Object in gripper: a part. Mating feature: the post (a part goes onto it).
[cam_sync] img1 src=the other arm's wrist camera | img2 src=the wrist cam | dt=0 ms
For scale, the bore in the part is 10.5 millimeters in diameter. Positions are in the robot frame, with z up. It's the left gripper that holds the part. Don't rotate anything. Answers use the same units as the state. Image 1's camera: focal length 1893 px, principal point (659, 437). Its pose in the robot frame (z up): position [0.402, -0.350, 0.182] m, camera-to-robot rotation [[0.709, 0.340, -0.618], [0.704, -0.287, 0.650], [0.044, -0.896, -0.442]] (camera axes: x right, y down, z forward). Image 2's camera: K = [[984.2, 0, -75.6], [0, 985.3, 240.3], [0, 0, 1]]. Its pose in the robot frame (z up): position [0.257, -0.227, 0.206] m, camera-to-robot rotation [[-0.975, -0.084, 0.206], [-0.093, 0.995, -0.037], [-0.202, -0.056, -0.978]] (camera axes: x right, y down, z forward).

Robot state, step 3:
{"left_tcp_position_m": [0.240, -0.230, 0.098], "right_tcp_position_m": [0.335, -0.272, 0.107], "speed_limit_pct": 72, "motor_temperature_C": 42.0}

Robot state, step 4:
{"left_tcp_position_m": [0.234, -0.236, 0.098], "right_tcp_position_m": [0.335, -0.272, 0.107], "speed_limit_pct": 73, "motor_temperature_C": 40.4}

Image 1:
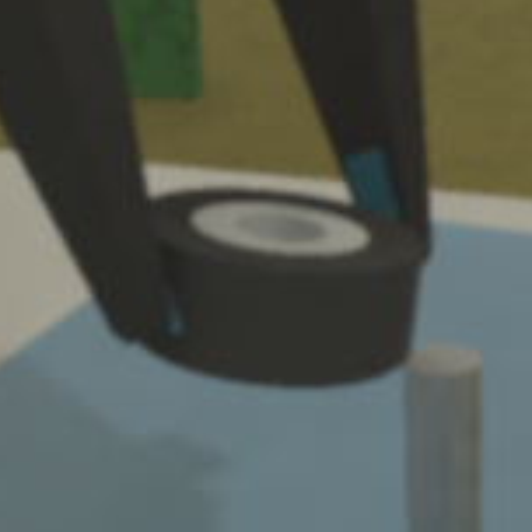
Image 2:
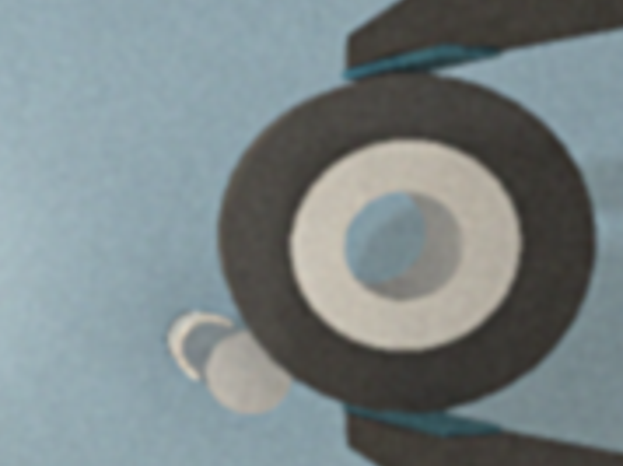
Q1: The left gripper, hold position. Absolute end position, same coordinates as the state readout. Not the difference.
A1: [0.234, -0.236, 0.098]
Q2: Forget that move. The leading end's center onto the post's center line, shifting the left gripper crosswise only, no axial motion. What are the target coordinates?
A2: [0.245, -0.220, 0.098]
